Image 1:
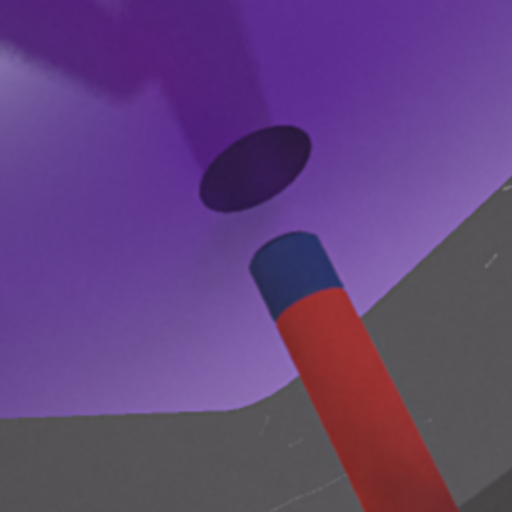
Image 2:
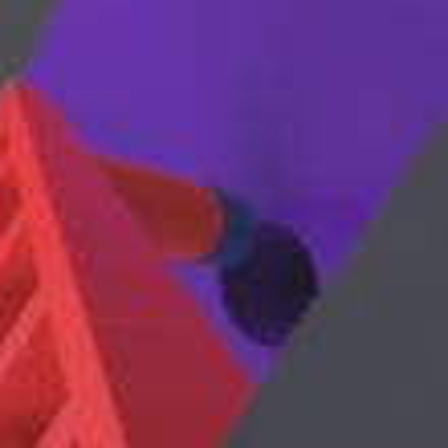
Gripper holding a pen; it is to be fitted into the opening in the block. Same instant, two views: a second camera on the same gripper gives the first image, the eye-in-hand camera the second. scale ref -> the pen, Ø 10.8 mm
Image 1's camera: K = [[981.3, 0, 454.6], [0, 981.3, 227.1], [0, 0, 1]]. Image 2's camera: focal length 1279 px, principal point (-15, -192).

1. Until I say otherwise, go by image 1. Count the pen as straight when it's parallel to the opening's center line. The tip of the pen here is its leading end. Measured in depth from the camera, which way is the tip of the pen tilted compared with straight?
Toward the camera

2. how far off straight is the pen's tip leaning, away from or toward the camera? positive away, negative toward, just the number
-4°

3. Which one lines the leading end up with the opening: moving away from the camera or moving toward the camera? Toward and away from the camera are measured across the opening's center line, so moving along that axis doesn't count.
Toward

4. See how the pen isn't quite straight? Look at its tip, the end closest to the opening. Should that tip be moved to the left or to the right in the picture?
Left

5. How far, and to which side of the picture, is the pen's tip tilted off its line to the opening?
6° to the right
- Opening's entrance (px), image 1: (256, 170)
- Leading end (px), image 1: (281, 248)
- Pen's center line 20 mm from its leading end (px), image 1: (342, 370)
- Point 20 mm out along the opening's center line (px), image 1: (329, 278)
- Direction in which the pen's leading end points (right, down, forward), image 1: [-0.47, -0.81, 0.34]
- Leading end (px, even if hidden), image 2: (226, 228)
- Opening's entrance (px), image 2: (267, 283)
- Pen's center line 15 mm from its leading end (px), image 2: (168, 214)
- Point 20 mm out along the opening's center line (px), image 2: (184, 285)
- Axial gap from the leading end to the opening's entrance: 8.8 mm
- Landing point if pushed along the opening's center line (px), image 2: (261, 229)
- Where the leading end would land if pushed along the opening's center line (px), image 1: (252, 203)
